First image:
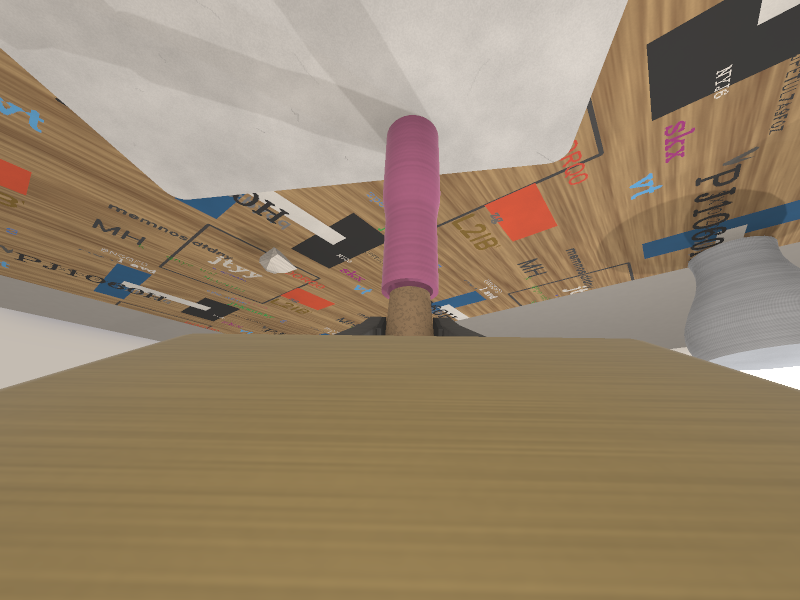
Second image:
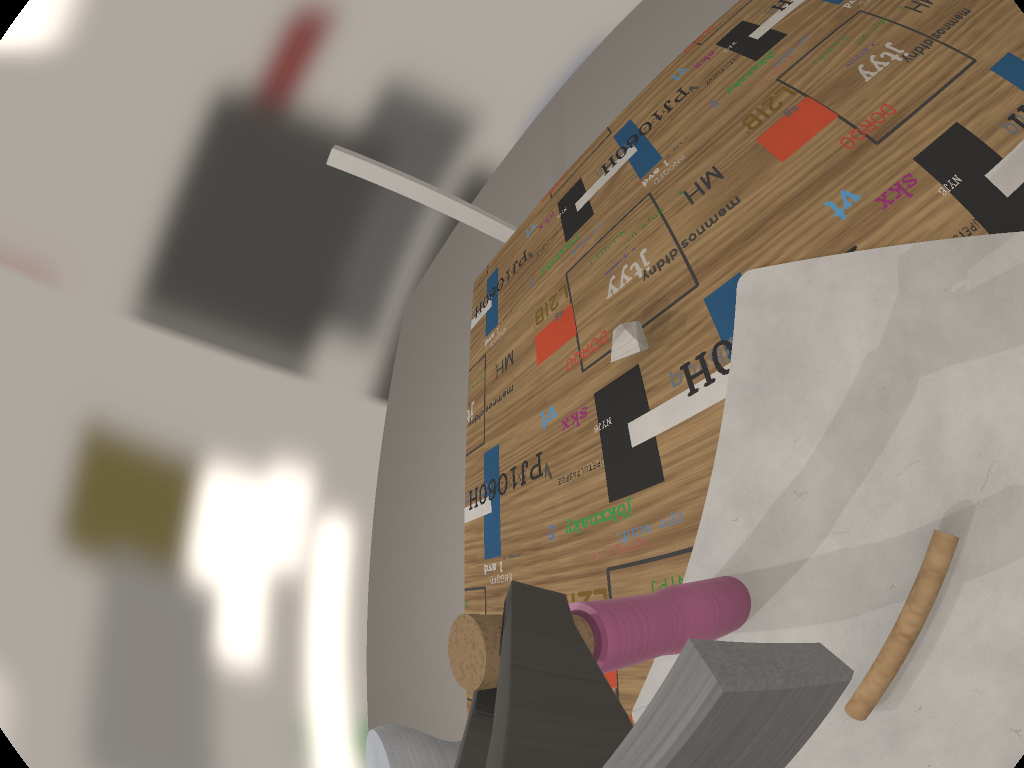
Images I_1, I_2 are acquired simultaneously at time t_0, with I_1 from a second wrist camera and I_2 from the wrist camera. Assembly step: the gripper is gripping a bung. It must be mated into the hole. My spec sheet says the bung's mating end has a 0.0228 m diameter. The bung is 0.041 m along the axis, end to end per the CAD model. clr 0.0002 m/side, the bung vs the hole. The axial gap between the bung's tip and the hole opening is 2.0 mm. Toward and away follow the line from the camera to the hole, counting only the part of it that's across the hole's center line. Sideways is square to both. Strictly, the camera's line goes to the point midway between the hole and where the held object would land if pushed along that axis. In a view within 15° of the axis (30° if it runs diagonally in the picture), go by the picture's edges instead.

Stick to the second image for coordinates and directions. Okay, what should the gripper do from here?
It's lined up and straight, so push it straight in.

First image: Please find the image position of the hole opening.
[409, 291]

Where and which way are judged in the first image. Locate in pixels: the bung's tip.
[409, 295]

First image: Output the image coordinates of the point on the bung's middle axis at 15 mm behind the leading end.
[409, 323]

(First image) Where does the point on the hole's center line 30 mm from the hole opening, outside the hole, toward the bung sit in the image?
[408, 350]

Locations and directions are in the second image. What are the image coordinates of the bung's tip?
[573, 641]

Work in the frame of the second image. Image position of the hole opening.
[577, 640]

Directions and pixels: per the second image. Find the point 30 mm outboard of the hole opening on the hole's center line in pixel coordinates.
[504, 649]

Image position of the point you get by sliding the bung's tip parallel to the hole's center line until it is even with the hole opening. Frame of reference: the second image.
[577, 640]

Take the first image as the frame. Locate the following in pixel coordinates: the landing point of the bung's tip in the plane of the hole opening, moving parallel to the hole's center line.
[409, 291]
